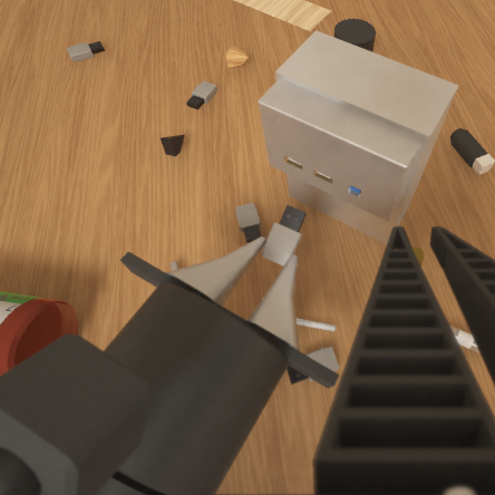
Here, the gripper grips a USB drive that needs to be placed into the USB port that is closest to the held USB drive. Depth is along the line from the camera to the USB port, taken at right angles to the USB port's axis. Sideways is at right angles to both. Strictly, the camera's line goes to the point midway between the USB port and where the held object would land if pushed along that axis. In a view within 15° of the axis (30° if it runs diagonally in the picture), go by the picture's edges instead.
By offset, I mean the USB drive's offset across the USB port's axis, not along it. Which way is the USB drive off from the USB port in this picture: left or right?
left
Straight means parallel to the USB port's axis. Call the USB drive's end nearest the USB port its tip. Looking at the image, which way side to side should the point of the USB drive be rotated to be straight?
Right
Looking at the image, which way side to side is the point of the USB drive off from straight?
Left
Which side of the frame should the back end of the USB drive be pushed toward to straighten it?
Left
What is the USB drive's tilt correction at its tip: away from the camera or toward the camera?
The tip needs 24° away from the camera.
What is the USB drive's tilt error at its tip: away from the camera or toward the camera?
The tip is off by 24° toward the camera.
